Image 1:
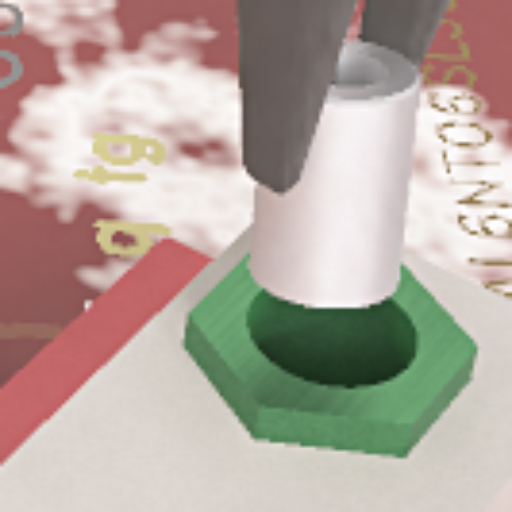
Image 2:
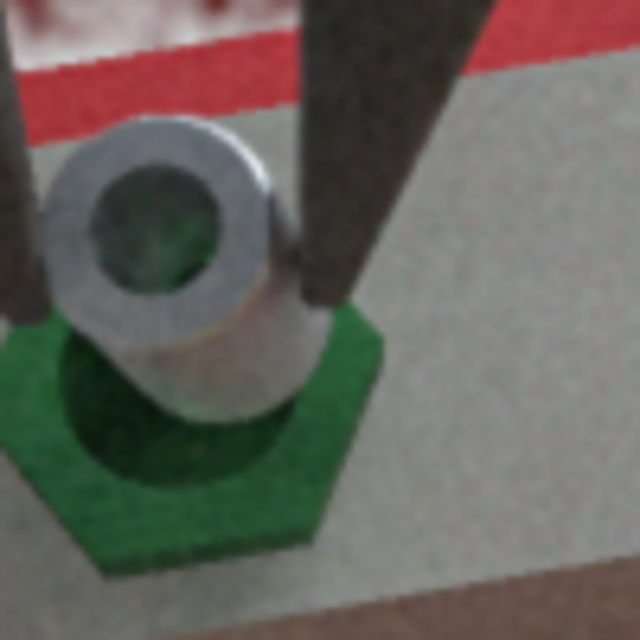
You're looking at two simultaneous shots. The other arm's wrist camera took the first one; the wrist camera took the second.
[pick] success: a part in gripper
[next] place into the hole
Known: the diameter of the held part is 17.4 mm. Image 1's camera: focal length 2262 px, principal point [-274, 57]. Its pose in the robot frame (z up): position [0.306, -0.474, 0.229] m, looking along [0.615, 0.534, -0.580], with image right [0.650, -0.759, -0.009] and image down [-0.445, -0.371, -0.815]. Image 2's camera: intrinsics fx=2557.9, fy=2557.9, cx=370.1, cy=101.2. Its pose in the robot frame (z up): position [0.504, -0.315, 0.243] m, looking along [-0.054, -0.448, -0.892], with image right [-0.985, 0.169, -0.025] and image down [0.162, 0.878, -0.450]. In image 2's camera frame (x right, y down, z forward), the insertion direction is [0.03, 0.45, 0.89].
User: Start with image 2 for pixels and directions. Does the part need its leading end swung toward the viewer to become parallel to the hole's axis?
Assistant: yes

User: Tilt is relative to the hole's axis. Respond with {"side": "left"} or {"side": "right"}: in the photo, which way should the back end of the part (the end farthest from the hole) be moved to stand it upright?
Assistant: {"side": "right"}

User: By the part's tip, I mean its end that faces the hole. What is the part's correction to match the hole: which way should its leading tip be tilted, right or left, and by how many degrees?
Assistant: Left, 8 degrees

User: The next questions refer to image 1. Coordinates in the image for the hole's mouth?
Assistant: [331, 329]

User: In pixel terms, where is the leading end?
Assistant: [323, 270]

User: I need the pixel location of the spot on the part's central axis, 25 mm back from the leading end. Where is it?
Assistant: [341, 81]

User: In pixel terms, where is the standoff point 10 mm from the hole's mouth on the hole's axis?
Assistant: [343, 267]

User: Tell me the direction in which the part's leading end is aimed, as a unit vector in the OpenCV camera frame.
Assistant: [0.03, 0.91, 0.42]

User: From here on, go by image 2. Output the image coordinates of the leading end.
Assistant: [222, 315]

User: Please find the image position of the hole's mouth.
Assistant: [179, 372]

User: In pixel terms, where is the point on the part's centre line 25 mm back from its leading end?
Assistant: [159, 235]

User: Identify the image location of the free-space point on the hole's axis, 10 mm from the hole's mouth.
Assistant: [167, 328]

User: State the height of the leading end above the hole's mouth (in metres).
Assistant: 0.0123 m

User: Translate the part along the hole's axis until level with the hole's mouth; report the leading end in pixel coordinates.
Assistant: [234, 369]

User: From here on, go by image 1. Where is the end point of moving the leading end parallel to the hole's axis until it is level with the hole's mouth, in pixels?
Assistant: [309, 347]
